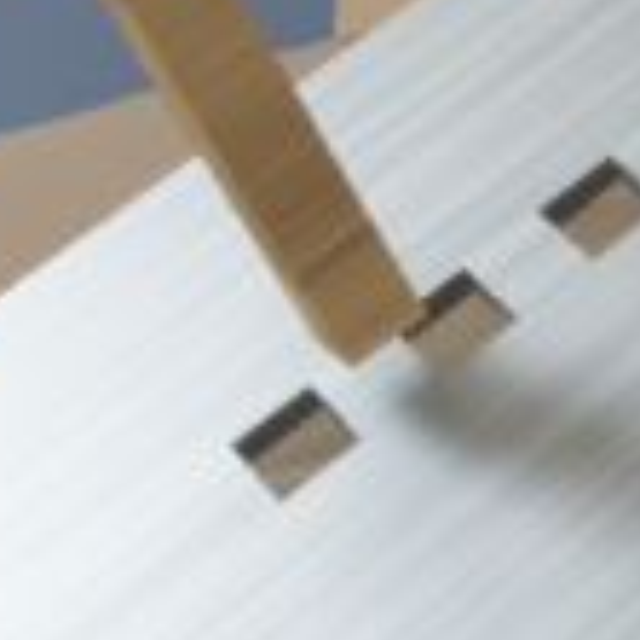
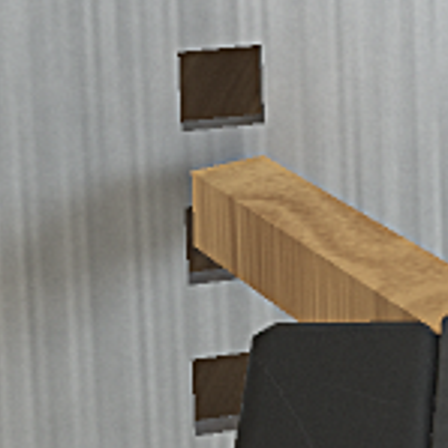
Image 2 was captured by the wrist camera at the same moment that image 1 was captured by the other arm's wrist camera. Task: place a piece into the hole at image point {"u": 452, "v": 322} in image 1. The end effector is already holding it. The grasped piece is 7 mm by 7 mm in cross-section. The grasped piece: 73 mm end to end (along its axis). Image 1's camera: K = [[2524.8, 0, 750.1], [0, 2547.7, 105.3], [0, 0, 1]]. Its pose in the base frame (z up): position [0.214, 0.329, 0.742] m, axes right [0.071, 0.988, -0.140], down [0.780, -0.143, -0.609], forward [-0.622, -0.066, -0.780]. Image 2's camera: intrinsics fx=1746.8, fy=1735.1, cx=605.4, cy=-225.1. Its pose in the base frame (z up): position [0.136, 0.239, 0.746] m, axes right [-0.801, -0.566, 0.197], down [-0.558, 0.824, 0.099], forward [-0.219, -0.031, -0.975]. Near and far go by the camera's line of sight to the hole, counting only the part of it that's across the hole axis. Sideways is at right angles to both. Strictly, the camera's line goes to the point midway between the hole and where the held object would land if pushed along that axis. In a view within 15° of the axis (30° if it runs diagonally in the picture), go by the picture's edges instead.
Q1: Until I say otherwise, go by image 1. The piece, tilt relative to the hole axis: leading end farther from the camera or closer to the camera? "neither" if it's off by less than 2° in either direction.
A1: Closer
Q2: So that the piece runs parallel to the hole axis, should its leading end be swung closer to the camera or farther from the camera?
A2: Farther
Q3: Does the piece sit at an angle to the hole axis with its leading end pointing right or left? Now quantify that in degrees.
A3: Right, 4°
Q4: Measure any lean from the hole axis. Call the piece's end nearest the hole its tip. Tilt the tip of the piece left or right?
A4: Left
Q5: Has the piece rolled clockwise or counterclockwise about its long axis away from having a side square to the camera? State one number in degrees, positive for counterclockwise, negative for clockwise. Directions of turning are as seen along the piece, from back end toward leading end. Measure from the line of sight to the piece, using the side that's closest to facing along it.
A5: 10
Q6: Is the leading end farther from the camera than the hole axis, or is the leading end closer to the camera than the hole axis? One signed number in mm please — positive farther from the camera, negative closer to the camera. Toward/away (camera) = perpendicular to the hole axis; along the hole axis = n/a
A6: -1.5
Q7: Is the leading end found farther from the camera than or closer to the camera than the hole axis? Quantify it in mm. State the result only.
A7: Closer, 1.5 mm
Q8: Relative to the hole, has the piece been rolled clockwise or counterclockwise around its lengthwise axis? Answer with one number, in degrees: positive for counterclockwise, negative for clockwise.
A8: 0
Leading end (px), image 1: (371, 328)
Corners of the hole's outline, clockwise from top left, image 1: (386, 325), (463, 266), (518, 318), (440, 379)
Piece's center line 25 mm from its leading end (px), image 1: (207, 58)
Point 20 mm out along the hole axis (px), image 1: (371, 153)
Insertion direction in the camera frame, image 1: [0.20, 0.66, 0.72]
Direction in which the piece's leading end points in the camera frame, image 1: [0.39, 0.79, 0.47]
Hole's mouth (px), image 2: (228, 241)
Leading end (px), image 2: (229, 200)
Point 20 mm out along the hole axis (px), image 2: (248, 325)
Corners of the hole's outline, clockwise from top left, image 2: (184, 207), (267, 197), (270, 275), (188, 285)
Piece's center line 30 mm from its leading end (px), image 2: (395, 308)
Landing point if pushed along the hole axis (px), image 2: (224, 182)
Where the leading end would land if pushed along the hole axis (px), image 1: (392, 369)
